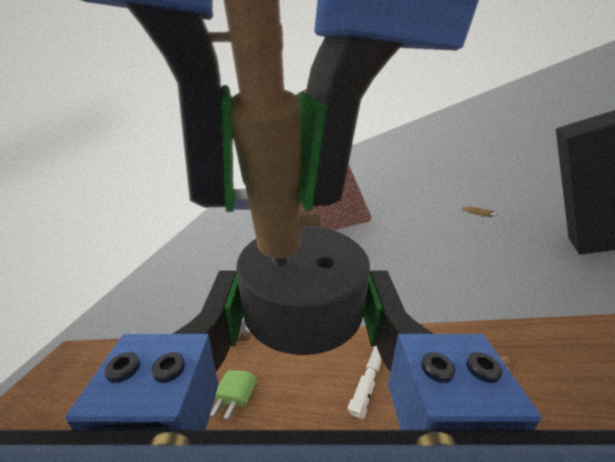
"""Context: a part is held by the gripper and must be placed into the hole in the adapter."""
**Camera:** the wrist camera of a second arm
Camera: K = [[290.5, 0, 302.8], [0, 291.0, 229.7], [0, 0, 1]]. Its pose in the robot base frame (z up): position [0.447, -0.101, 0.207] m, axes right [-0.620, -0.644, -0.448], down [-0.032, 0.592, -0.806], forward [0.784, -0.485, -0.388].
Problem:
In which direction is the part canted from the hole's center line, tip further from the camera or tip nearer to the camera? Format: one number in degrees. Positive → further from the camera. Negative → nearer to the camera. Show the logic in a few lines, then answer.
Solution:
If it were straight, the part would be seen about 54° from end-on
It's seen about 36° from end-on
Its tail end leans 54 - 36 = 18° nearer to the camera, so its tip points further from the camera
Answer: 18
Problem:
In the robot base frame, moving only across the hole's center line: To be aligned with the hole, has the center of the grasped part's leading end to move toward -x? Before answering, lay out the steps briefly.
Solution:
Move to the right ≈ 10.8 mm, along [-0.62, -0.64, -0.45]
Move further from the camera ≈ 2.4 mm, along [0.69, -0.72, 0.07]
x: 10.8 × -0.62 + 2.4 × 0.69 = -5.0 mm
Answer: Yes
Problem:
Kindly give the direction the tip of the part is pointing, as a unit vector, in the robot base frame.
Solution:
[0.56, 0.02, -0.83]
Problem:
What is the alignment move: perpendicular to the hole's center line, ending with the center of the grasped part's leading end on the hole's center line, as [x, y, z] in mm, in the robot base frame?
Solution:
[-5.1, -8.7, -4.7]
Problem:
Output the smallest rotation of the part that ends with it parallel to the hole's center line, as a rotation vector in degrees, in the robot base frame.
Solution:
[12, 12, 8]
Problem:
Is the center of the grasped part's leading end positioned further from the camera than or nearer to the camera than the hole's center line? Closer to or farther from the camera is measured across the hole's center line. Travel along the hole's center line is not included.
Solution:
Nearer
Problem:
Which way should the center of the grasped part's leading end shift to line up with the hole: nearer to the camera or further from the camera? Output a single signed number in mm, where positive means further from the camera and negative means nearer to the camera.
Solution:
2.4
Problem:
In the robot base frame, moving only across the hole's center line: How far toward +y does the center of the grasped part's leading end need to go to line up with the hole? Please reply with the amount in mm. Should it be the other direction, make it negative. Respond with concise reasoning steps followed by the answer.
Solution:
Move to the right ≈ 10.8 mm, along [-0.62, -0.64, -0.45]
Move further from the camera ≈ 2.4 mm, along [0.69, -0.72, 0.07]
y: 10.8 × -0.64 + 2.4 × -0.72 = -8.6 mm
Answer: -8.6
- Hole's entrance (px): [325, 262]
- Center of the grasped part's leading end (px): [281, 259]
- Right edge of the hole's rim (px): [334, 262]
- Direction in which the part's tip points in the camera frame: [0.01, 0.66, 0.75]
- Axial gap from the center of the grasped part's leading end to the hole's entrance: 2.4 mm
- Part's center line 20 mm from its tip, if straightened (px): [277, 179]
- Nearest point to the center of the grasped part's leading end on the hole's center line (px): [325, 254]
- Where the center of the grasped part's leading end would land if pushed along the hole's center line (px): [281, 267]
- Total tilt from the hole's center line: 19 degrees
